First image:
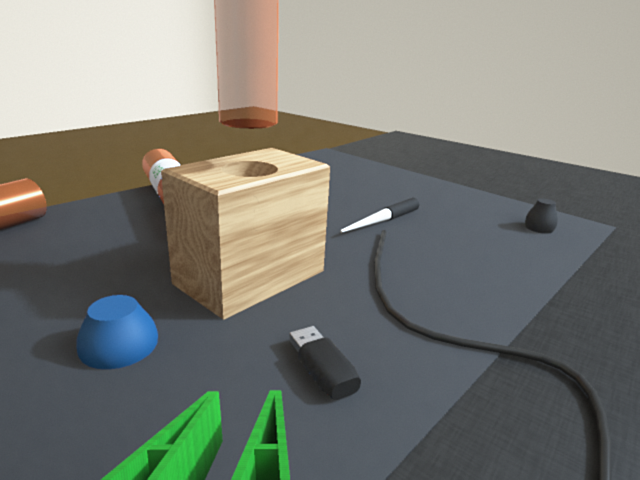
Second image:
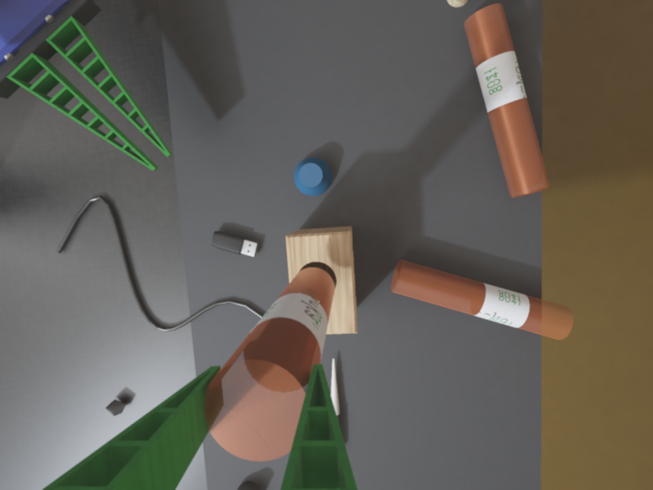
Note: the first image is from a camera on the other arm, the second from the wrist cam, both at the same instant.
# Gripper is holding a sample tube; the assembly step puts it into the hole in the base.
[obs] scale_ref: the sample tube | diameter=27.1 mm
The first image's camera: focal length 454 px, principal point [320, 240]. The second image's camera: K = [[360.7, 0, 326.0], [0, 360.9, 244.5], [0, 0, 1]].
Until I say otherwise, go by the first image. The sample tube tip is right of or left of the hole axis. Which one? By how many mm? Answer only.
left, 0.3 mm
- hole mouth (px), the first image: [249, 168]
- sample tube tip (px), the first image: [248, 123]
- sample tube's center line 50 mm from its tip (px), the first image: [246, 3]
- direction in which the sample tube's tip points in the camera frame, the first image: [-0.05, 0.91, 0.42]
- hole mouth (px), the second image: [316, 281]
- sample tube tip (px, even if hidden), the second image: [313, 288]
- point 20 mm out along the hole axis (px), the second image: [313, 288]
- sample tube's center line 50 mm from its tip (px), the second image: [302, 311]
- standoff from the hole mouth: 21.8 mm
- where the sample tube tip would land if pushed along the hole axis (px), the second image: [316, 281]
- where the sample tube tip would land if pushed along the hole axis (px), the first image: [249, 168]
